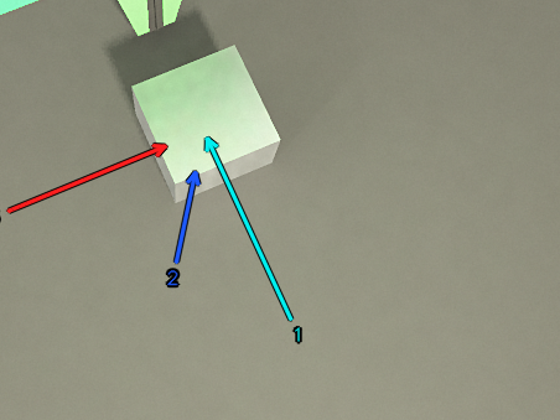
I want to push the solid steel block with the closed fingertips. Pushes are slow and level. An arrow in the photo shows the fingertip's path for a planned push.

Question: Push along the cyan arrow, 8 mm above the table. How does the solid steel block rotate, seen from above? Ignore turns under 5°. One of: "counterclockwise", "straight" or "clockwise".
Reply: straight
